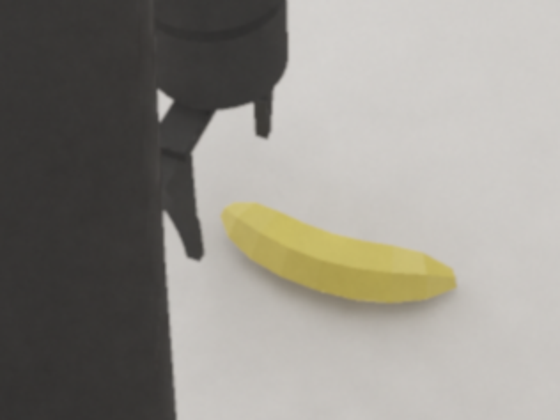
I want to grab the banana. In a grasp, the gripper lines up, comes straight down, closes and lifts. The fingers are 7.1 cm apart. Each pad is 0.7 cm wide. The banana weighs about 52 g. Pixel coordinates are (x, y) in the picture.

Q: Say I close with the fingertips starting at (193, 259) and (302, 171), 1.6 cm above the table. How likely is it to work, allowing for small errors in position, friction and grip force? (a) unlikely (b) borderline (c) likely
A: b
